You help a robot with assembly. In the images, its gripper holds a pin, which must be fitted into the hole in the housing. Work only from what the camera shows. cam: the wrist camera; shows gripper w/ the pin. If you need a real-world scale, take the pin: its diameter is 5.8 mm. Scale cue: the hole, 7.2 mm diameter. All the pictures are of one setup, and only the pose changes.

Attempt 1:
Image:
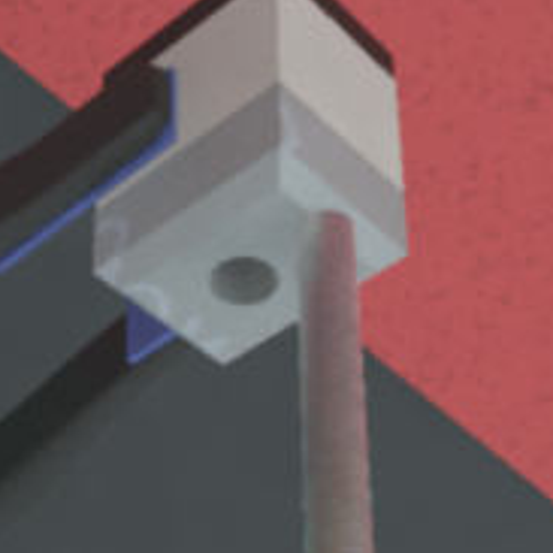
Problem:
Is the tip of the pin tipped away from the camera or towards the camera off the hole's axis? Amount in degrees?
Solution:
0°
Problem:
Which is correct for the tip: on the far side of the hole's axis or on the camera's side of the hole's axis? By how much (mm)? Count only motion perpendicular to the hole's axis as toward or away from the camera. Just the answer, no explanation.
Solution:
6.9 mm to the camera's side
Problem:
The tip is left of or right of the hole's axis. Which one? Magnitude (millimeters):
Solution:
8.2 mm right
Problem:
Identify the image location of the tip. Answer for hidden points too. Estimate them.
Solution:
[325, 231]
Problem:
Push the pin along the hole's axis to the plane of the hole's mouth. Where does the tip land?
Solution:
[325, 229]

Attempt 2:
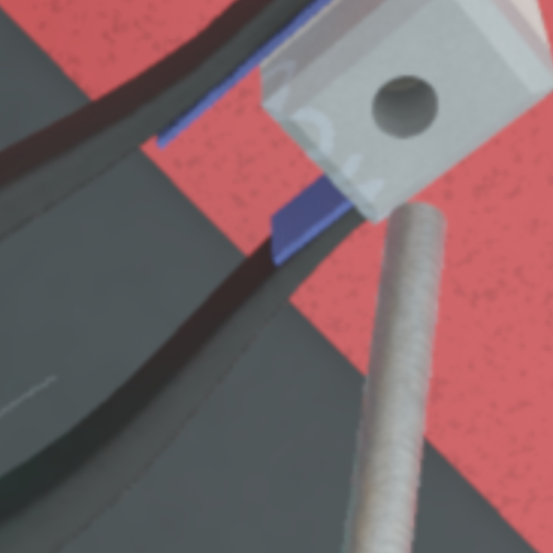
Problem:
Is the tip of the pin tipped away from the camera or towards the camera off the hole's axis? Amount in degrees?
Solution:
14° towards
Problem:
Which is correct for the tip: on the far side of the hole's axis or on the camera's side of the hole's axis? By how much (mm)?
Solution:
1.2 mm to the camera's side
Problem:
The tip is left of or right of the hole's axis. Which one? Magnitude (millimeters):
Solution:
0.4 mm left
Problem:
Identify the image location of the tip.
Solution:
[416, 223]
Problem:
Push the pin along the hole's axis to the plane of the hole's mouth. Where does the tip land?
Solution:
[400, 98]

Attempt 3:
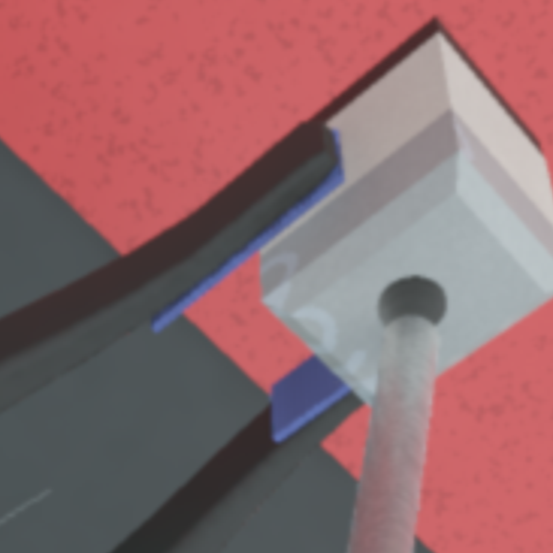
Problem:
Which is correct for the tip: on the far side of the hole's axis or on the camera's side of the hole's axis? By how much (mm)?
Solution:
3.4 mm to the far side
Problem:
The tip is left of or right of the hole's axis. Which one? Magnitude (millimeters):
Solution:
0.5 mm left
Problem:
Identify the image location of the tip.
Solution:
[411, 339]
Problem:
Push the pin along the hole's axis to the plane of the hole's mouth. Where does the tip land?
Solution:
[410, 334]

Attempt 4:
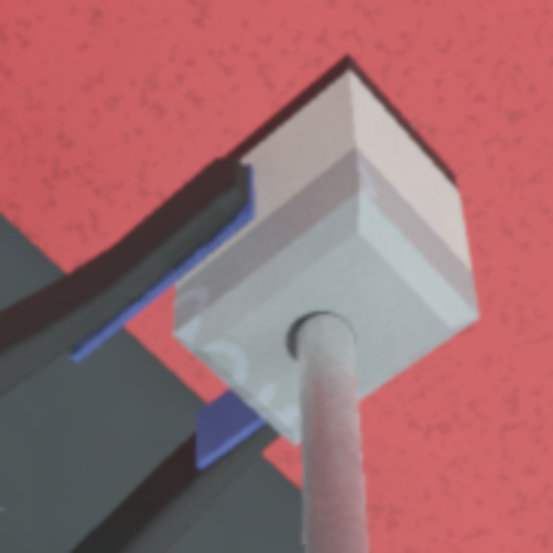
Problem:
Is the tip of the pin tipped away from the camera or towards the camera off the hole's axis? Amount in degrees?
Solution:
0°
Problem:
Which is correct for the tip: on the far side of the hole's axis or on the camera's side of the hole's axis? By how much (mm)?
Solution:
0.4 mm to the camera's side
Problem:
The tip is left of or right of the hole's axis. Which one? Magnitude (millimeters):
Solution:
0.5 mm right
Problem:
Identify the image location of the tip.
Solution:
[325, 337]
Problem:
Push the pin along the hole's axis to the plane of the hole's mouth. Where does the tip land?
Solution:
[325, 337]

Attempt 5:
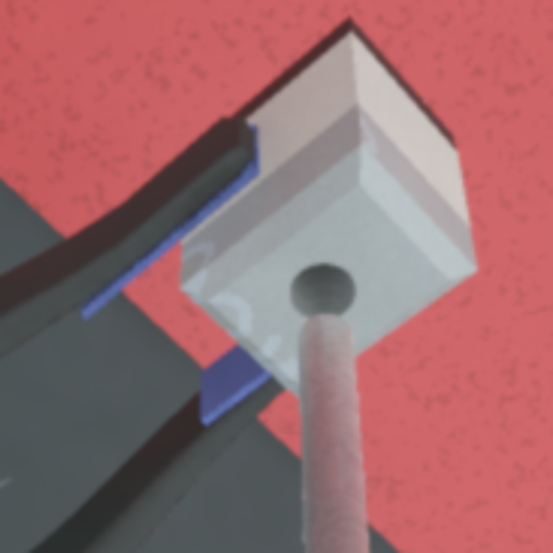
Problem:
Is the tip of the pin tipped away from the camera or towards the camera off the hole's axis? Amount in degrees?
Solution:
0°
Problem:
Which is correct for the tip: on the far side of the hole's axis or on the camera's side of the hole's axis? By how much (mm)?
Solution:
0.0 mm
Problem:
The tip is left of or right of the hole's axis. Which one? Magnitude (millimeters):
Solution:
0.0 mm
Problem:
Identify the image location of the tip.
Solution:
[325, 337]
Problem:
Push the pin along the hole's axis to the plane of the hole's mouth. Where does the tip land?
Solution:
[322, 292]

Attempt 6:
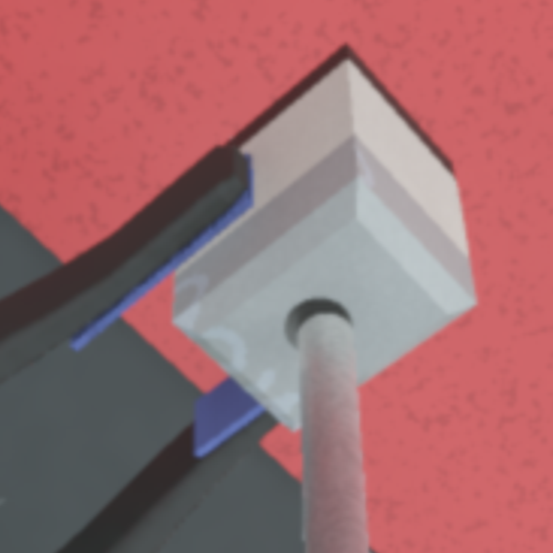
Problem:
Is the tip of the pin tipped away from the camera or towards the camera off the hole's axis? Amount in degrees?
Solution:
0°
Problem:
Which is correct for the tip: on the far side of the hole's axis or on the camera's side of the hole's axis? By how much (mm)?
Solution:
0.1 mm to the camera's side
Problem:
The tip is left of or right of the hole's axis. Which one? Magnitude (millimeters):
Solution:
0.7 mm right
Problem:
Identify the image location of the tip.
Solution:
[325, 337]
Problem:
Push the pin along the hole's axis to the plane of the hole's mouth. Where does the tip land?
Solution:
[324, 325]
